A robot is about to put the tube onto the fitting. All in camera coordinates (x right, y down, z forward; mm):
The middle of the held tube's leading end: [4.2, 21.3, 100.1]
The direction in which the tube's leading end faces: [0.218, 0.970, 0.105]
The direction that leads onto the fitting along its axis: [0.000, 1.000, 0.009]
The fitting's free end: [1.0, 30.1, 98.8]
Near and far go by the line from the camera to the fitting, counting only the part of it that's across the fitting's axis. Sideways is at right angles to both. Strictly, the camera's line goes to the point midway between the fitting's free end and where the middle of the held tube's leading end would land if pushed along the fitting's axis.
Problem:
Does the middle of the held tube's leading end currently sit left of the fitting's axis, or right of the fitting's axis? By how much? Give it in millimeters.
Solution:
3.1 mm right

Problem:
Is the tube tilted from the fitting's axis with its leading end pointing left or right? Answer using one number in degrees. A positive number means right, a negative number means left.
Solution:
12

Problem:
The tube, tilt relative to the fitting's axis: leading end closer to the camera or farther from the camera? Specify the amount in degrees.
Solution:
6 deg farther

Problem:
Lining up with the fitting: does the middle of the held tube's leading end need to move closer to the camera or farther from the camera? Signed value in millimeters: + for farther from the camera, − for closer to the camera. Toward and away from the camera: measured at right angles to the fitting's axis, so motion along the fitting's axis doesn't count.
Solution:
-1.4
